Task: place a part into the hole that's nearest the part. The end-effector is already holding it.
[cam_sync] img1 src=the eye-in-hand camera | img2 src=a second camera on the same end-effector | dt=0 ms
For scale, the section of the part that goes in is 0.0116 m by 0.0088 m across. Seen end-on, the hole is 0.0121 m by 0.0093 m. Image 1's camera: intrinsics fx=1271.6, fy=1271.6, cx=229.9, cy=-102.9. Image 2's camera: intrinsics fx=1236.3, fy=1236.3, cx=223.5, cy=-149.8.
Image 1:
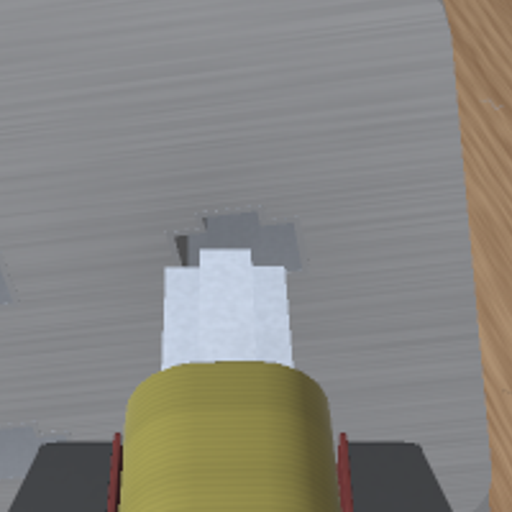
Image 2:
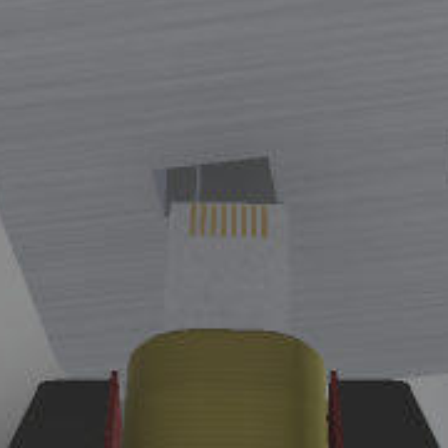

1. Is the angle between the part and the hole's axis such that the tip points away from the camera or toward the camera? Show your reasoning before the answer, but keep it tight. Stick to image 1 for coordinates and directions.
Tip at [225, 291]
20 mm back along its center line: [228, 459]
If it were straight, that would be at [224, 478]
The difference has a component of 17.7 px toward the camera
At about 7.01 px/mm, that's 17.7 / 7.01 = 2.5 mm
Its back end leans asin(2.5 / 20) = 7° that way, so its tip points away from the camera
Answer: away

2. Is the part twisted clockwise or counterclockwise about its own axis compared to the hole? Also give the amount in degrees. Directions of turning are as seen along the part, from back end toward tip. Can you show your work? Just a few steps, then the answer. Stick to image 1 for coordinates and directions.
Across its tip, its midline runs from [166, 292] to [283, 290]
Matched to the hole, that would run from [167, 299] to [283, 283]
So it's rolled about 9° clockwise
Answer: 9 degrees clockwise

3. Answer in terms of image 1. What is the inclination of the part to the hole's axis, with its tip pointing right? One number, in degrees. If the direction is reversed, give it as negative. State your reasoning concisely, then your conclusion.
Tip at [225, 291]
20 mm back along its center line: [228, 459]
If it were straight, that would be at [224, 478]
The difference has a component of 4.6 px right
At about 11.75 px/mm, that's 4.6 / 11.75 = 0.4 mm
Its back end leans asin(0.4 / 20) = 1° that way, so its tip points left
Answer: -1

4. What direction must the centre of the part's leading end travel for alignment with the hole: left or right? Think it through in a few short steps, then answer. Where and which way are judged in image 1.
Tip at [225, 291], hole at [239, 253]
Gap along the axis ≈ 4.6 mm
Pushed straight in, it lands at [225, 255]
Its miss has a component of 13.8 px left
Scale that way ≈ 9.82 px/mm
Offset = 13.8 / 9.82 = 1.4 mm
Answer: right

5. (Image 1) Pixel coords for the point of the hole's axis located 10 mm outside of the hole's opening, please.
[239, 335]

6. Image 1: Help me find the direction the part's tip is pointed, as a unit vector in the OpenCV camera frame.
[-0.02, -0.43, 0.90]

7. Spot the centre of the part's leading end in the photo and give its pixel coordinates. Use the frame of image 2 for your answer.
[229, 220]

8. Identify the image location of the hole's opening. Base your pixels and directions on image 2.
[215, 186]

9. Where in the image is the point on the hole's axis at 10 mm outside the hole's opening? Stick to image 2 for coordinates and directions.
[214, 266]

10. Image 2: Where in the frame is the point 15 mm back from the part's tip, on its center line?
[226, 363]

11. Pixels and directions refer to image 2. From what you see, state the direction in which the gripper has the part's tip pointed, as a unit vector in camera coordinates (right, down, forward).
[0.02, -0.64, 0.77]

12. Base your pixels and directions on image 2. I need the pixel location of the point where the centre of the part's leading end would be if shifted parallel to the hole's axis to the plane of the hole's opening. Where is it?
[228, 184]

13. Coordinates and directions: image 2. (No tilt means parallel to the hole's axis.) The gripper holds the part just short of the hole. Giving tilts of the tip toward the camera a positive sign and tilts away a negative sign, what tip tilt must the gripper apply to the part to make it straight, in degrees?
-7°

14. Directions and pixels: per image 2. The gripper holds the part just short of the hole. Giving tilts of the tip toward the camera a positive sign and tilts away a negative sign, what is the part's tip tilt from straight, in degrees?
+7°
